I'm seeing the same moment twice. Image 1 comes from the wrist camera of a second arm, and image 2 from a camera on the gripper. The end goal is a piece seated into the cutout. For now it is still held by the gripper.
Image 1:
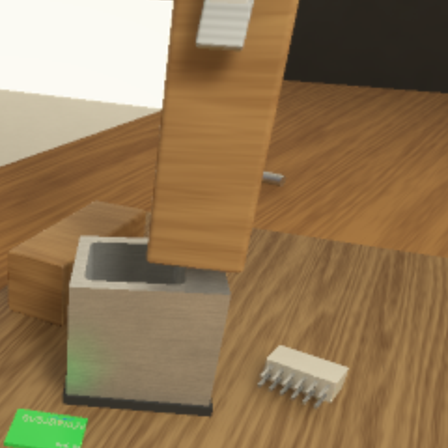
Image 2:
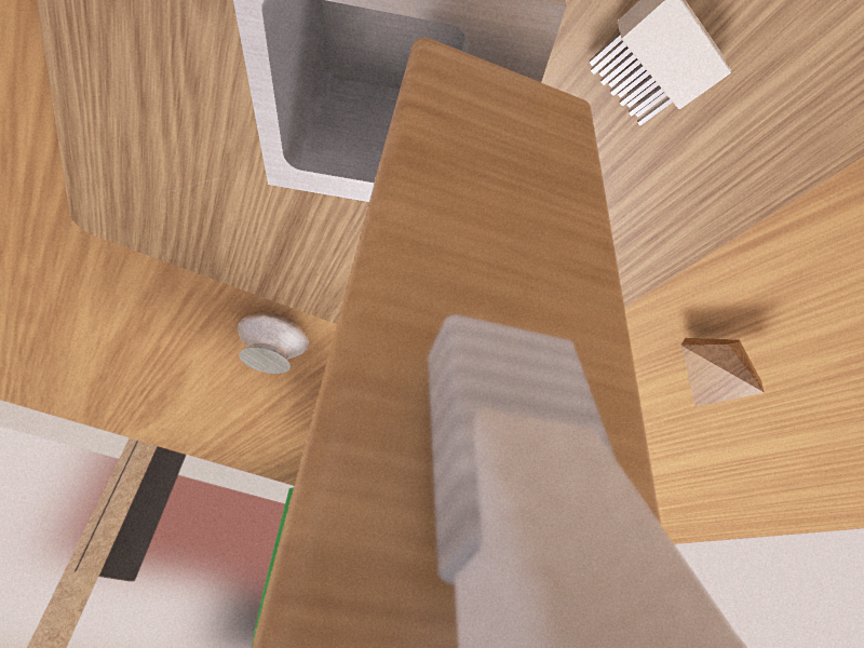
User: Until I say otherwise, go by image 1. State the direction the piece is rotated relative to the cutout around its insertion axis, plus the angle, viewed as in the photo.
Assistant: clockwise, 10°
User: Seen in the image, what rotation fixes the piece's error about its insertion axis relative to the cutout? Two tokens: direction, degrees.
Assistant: anticlockwise 10
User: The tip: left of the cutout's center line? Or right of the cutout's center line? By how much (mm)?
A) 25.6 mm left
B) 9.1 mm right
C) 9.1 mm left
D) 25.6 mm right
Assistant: D
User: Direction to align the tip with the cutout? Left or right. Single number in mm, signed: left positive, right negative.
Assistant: 25.6
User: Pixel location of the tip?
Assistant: (197, 250)
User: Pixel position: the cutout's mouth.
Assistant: (134, 261)
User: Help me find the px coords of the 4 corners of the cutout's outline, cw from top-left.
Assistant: (90, 241), (181, 245), (186, 285), (83, 280)
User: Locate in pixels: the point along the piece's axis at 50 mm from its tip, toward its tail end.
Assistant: (217, 125)
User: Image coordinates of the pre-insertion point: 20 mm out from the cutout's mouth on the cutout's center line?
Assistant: (138, 217)
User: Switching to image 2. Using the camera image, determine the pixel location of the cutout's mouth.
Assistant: (364, 108)
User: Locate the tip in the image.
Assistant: (472, 148)
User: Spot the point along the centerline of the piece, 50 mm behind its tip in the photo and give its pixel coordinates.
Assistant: (457, 331)
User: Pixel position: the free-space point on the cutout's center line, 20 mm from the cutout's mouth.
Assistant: (346, 162)
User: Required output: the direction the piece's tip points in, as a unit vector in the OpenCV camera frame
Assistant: [0.10, -0.81, 0.57]
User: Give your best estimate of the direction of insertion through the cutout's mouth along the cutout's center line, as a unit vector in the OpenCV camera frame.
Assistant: [0.10, -0.81, 0.57]
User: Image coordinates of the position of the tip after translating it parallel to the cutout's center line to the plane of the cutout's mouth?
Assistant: (474, 131)
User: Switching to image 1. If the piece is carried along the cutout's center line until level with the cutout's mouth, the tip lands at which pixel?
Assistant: (195, 265)
